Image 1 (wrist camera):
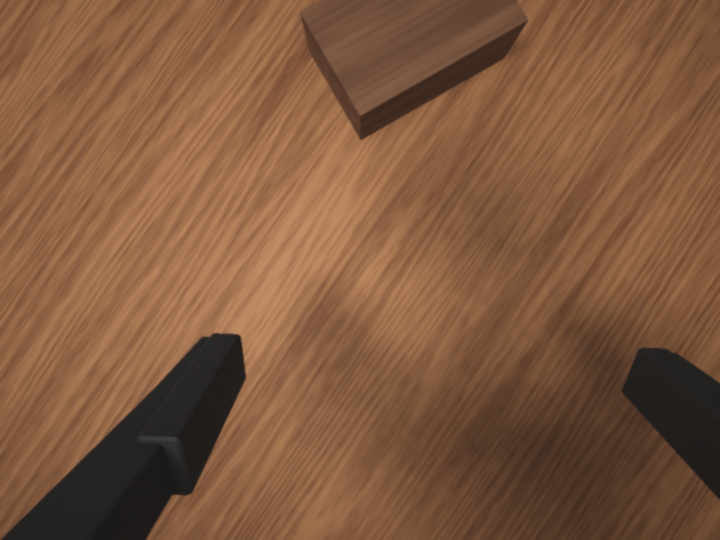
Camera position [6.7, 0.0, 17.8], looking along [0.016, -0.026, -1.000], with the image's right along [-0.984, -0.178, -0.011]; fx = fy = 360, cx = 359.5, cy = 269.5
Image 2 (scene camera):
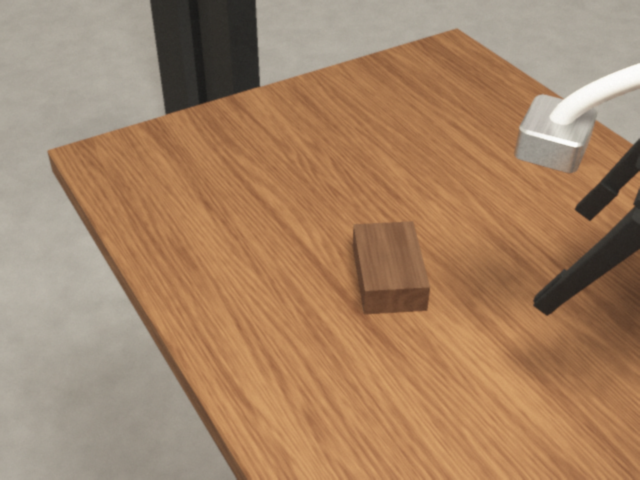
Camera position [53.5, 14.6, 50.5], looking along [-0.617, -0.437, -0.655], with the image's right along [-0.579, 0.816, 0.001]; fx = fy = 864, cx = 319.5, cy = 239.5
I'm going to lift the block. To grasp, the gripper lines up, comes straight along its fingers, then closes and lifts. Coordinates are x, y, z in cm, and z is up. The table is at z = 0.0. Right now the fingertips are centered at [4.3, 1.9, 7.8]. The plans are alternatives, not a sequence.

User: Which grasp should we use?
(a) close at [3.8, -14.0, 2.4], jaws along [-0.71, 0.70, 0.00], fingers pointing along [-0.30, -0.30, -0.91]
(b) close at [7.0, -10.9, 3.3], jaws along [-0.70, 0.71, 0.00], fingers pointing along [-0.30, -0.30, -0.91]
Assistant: (a)

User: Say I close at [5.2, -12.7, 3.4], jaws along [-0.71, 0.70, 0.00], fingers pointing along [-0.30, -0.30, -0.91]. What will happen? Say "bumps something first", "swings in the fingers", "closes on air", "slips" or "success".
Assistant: closes on air

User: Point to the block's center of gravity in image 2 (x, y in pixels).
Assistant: [389, 266]

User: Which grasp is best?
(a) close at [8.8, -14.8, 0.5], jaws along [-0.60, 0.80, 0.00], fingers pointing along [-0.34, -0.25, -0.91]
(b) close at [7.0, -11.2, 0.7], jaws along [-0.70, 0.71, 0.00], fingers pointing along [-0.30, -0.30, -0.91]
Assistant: (b)

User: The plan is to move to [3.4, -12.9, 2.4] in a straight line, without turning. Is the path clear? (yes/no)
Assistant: no

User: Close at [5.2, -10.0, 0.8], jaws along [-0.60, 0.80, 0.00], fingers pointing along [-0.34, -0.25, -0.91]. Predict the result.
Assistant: It's held firmly, and lifts cleanly.

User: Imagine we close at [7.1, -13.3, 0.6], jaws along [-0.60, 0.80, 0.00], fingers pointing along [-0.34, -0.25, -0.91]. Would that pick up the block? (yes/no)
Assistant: yes

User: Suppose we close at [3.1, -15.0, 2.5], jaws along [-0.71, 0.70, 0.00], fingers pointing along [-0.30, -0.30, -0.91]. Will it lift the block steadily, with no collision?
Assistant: No.

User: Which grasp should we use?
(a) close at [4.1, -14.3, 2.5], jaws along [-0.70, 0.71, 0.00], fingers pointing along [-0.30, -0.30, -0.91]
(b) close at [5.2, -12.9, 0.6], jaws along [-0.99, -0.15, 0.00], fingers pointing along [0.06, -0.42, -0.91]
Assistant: (a)

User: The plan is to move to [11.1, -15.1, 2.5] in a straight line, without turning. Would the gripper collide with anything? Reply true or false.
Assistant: true

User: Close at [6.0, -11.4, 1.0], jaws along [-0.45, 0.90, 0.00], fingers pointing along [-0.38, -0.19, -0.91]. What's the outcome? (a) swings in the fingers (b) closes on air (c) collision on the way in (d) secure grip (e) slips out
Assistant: d

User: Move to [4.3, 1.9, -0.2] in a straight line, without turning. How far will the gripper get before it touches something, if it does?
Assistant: About 7.6 cm
